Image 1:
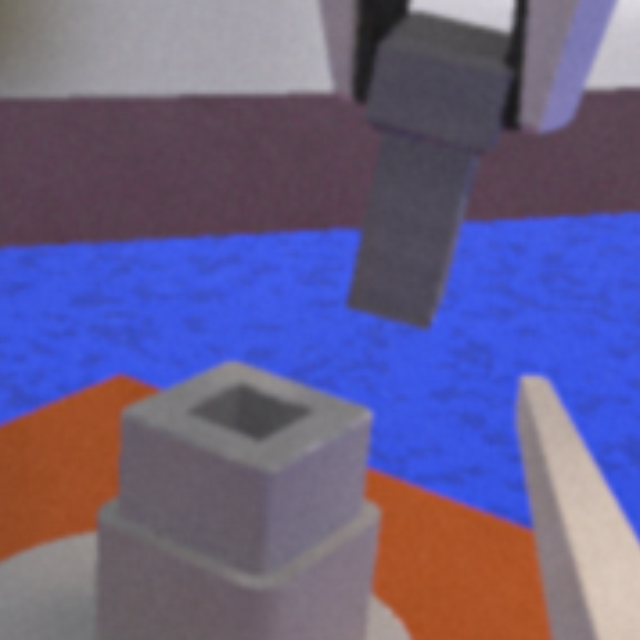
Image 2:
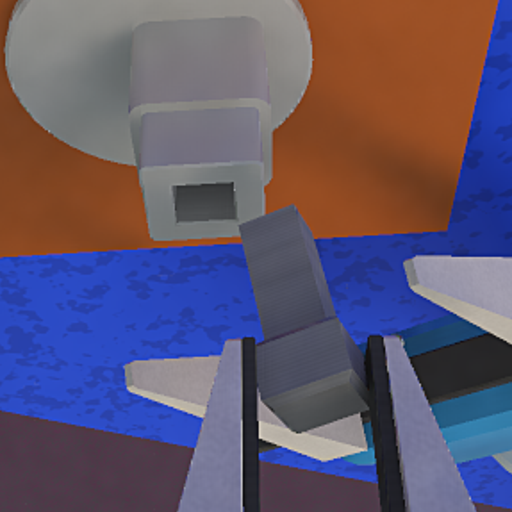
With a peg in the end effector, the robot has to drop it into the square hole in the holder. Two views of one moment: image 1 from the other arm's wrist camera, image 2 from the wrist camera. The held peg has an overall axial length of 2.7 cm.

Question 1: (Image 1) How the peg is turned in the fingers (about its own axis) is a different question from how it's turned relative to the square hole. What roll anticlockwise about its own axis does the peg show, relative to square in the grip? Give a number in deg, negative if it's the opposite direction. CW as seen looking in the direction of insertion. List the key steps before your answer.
Across its leading end, its midline runs from (354, 291) to (436, 314)
Square in the fingers, that would run from (360, 286) to (430, 319)
So it's rolled about 20° anticlockwise
So: +20
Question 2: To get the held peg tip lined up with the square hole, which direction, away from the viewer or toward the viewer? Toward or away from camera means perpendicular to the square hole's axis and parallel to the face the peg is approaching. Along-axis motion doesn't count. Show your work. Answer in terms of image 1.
Image 1: leading end at (395, 302), square hole at (248, 409)
Image 2: leading end at (275, 228), square hole at (204, 204)
Let g be the gap along the axis, d the offset away from image 1's camera, and s the offset to the right in image 1
s ≈ 13.6 mm
In image 1 it looks 11.6 mm out along the axis: 0.91 g + 0.42 d - 0.02 s = 11.6
In image 2 it looks 3.8 mm out along the axis: 0.79 g - 0.51 d - 0.34 s = 3.8
Solving: g = 12.1 mm, d = 2.2 mm
So: toward
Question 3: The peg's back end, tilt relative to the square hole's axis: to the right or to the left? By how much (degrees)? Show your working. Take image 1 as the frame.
Leading end at (395, 302)
20 mm back along its center line: (439, 111)
If it were straight, that would be at (418, 102)
The difference has a component of 21.4 px to the right
At about 10.75 px/mm, that's 21.4 / 10.75 = 2.0 mm
Its back end leans asin(2.0 / 20) = 6° that way, so its leading end points to the left
So: right, 6 degrees
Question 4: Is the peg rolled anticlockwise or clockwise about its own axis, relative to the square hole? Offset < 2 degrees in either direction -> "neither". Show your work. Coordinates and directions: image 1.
Across its leading end, its midline runs from (354, 291) to (436, 314)
Matched to the square hole, that would run from (360, 286) to (431, 319)
So it's rolled about 20° anticlockwise
So: anticlockwise
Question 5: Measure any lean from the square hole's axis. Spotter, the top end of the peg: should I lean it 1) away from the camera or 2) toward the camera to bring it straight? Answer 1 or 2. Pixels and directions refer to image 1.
1
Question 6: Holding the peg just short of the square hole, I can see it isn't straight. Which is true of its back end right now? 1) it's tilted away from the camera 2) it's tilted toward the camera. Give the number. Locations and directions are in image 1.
2
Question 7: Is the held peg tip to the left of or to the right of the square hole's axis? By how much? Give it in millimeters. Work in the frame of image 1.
right, 13.6 mm
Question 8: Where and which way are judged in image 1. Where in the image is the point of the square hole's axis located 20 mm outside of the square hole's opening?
(263, 220)
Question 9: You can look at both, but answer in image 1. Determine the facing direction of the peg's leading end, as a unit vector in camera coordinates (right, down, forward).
[-0.16, 0.86, 0.48]
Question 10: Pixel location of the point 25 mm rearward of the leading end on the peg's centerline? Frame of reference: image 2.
(318, 391)
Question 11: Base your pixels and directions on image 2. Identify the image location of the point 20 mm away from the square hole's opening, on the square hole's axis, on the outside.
(207, 314)
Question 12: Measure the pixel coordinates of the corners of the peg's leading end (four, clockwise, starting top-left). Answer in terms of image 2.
(238, 225), (293, 203), (312, 232), (258, 252)
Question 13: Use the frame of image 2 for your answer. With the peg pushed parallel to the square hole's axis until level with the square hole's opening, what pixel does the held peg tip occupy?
(269, 164)
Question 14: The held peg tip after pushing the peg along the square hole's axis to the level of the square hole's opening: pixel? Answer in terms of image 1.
(382, 413)
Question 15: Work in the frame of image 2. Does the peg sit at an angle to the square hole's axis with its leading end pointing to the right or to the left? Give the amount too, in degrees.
left, 8 degrees
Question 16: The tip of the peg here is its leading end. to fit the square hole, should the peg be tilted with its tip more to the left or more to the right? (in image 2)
right
